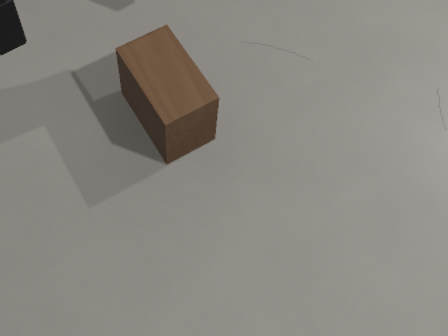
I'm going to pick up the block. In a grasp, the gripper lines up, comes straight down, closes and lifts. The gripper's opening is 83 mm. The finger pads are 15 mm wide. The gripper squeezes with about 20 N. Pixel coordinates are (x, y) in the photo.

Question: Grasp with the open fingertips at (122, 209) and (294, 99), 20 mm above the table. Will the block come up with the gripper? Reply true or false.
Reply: false
